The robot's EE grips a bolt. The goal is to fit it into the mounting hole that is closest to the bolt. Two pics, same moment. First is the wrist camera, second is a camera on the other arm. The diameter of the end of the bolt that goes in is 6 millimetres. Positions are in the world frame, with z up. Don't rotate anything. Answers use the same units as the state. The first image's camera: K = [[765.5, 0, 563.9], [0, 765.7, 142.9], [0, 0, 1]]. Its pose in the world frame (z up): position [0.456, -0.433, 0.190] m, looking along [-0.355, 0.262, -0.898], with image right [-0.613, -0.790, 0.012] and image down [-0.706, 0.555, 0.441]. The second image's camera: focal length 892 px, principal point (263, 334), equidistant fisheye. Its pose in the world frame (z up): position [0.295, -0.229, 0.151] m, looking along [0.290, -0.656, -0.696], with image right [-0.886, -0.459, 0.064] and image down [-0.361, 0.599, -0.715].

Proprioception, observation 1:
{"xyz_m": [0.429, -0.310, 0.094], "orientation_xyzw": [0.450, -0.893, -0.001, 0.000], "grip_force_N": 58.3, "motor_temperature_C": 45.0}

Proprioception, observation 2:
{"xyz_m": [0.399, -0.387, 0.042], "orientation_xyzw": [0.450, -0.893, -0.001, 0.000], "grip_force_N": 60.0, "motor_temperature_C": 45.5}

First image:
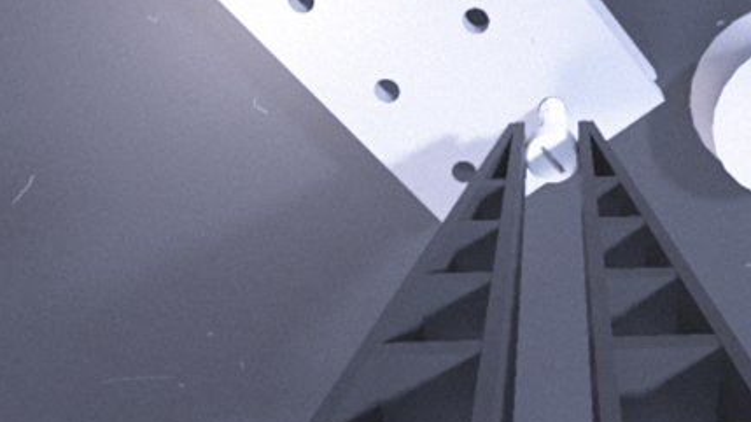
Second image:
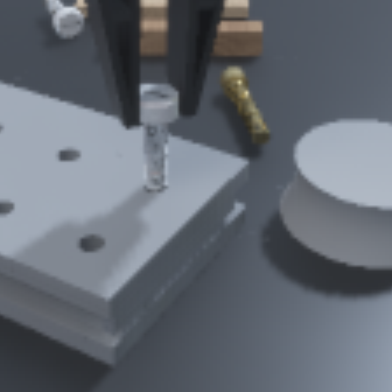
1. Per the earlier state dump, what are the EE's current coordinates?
[0.399, -0.387, 0.042]
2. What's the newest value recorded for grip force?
60.0 N
